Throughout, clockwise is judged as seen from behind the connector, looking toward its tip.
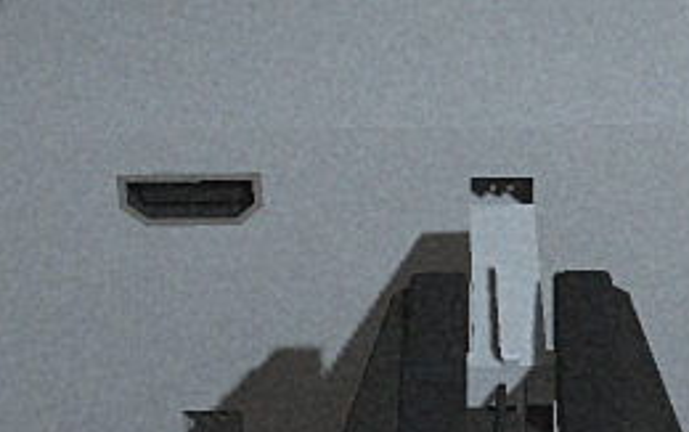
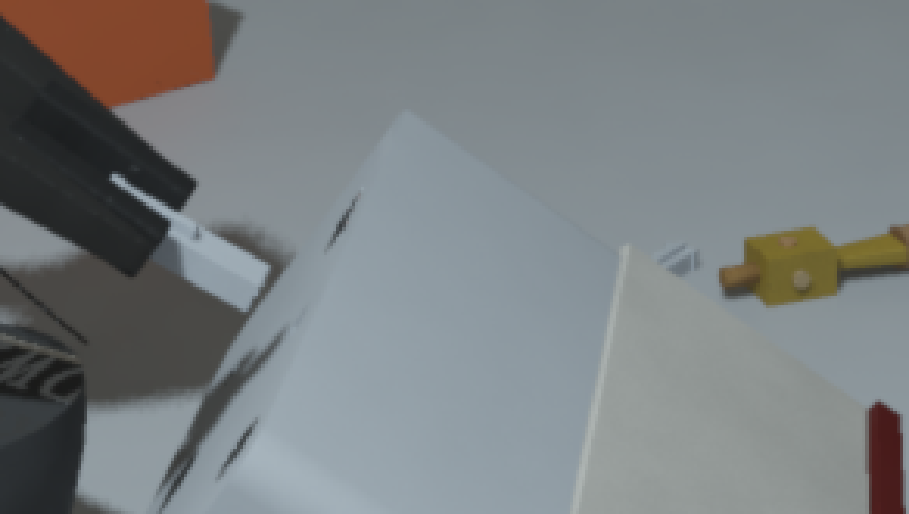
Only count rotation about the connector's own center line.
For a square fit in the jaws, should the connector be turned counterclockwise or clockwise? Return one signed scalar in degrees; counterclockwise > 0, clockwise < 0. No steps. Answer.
+0.1
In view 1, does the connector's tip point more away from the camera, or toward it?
away
